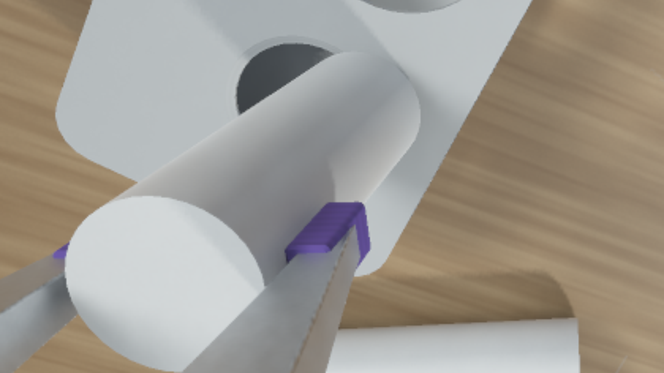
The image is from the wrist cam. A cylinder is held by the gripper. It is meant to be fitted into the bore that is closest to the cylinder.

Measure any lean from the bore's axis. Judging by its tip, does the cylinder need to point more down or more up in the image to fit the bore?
up
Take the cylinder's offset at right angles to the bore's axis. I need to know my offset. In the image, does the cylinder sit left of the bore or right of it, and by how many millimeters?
Right of it, 13.3 mm
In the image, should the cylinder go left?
Yes
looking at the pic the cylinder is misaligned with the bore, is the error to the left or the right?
to the right
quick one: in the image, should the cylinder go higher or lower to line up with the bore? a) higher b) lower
b
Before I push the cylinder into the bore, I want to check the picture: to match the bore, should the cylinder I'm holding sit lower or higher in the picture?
lower
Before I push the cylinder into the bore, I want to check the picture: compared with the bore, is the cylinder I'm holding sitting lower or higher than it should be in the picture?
higher
